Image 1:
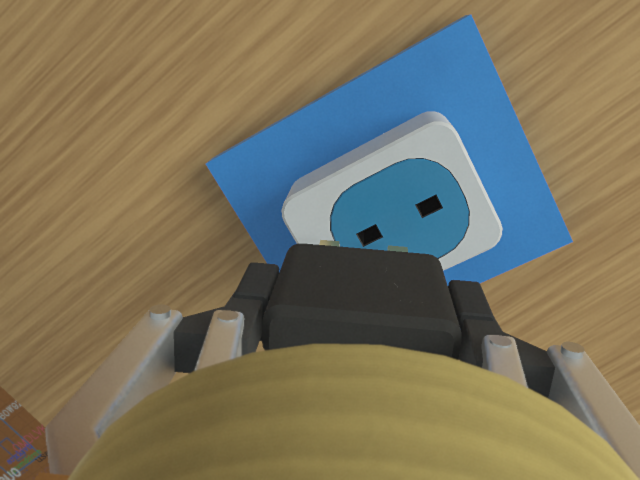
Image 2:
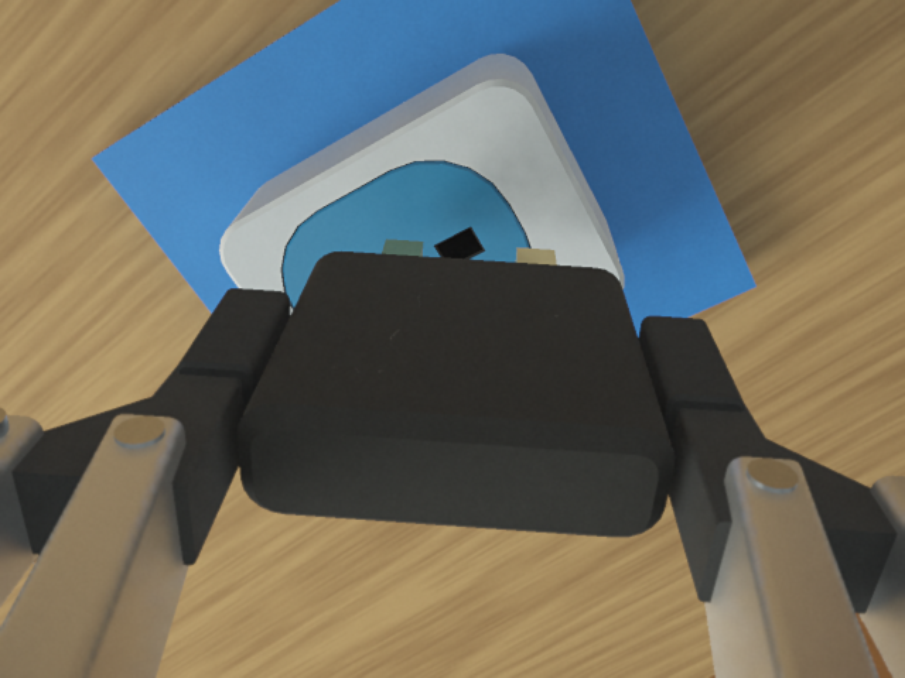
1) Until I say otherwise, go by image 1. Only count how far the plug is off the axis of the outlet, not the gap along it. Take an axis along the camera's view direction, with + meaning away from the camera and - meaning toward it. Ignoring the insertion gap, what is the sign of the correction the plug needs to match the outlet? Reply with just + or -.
-
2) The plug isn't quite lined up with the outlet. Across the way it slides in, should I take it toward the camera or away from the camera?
toward
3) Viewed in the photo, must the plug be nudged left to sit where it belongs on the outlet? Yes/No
No
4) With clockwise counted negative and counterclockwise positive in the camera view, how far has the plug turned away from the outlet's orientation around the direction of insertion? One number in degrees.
-33°
